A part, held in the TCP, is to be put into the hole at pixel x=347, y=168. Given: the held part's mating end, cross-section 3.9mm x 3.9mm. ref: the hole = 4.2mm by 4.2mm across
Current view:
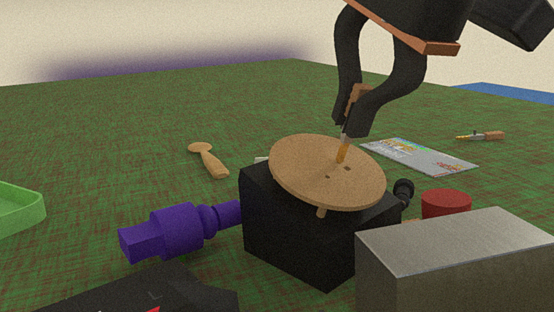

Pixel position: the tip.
(338, 162)
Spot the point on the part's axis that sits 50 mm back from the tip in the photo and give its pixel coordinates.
(362, 91)
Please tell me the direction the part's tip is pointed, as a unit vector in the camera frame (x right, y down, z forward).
[-0.20, 0.83, 0.52]
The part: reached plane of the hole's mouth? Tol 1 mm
yes
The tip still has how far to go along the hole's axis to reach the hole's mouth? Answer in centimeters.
0.01 cm
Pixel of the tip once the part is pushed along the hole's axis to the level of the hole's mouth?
(338, 162)
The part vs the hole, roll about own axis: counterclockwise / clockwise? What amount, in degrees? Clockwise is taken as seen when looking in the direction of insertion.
Unclear from this view: probably between 51.0° clockwise and 17.0° counterclockwise. I'd look again from closer, or from another side.
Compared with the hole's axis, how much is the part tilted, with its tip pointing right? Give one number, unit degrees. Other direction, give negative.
0.0
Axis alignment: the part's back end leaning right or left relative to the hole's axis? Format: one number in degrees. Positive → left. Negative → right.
0.0
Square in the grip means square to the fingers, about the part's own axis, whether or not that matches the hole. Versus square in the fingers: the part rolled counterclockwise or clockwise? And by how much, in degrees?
Unclear from this view: somewhere between 43.0° clockwise and 26.0° counterclockwise. I'd look again from closer, or from another side.
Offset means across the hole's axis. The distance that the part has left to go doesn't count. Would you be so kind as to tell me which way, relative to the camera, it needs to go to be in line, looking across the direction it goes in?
Toward the camera
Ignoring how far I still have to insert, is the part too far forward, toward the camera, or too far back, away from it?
It's too far back.
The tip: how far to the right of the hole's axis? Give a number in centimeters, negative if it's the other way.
-0.60
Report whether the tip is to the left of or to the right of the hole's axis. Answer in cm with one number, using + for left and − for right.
0.60
